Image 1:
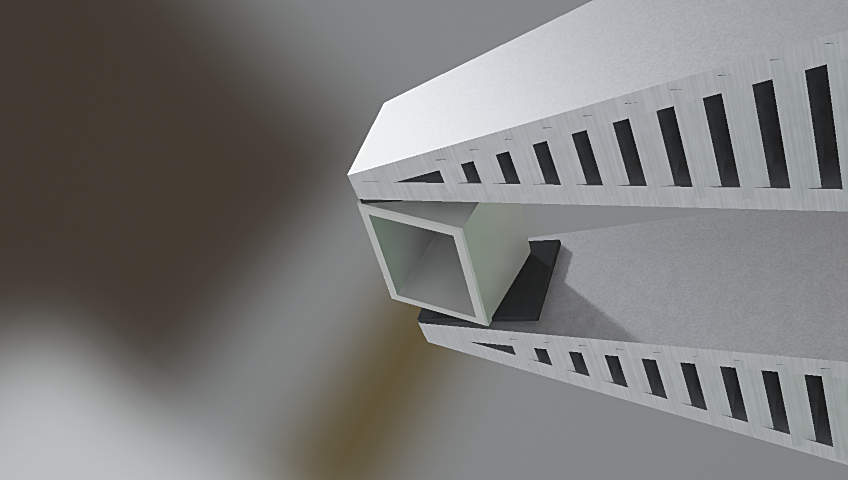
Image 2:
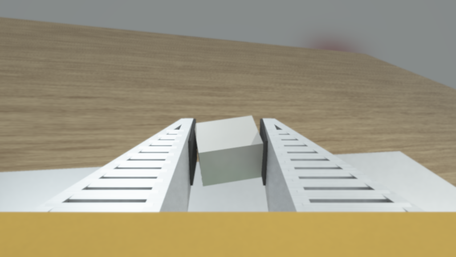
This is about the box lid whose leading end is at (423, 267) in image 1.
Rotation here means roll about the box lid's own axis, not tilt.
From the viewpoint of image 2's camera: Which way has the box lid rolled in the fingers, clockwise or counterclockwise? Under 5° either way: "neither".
counterclockwise
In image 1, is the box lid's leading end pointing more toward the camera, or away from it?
toward
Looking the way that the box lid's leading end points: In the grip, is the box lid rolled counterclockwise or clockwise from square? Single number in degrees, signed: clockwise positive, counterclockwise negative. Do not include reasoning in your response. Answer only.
-10
